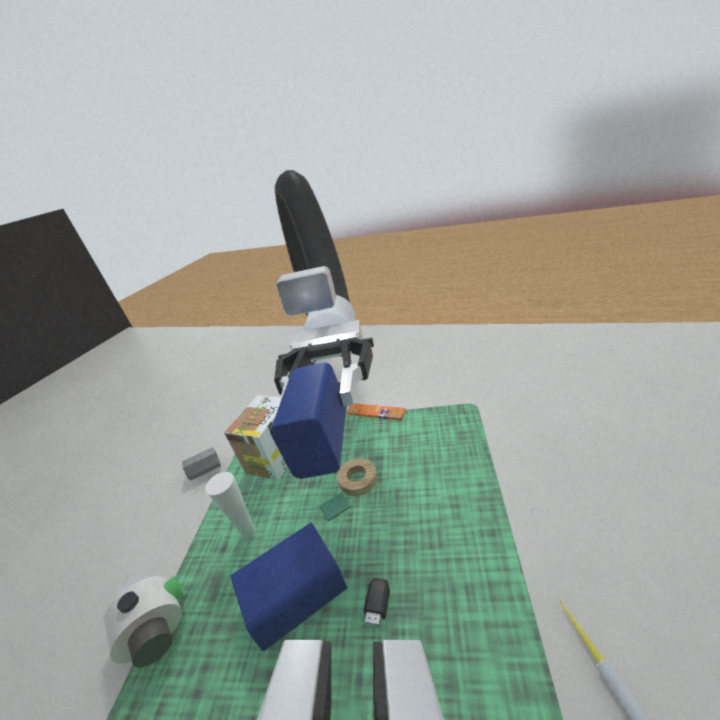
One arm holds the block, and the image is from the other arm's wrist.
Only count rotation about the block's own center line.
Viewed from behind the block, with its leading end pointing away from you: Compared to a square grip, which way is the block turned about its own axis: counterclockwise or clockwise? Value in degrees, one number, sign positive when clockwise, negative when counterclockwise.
+5

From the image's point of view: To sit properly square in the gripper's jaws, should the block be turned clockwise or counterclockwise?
Clockwise

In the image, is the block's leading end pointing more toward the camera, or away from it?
Toward
